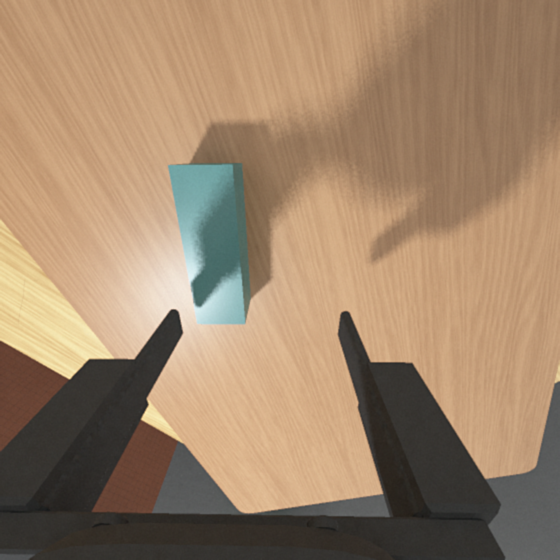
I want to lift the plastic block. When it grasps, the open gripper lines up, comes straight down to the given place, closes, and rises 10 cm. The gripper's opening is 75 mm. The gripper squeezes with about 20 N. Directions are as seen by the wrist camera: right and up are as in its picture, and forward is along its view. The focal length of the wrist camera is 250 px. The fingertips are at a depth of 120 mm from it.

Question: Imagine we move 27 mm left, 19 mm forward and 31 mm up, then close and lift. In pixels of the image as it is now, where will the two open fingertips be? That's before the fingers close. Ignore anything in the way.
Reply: [146, 259] and [281, 260]

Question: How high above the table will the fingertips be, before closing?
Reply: 9 mm

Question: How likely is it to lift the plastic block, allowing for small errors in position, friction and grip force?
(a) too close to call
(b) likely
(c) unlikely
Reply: b

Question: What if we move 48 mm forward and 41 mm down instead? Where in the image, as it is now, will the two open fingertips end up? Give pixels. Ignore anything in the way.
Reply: [210, 370] and [321, 372]

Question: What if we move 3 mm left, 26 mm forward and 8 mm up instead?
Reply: [194, 299] and [323, 300]
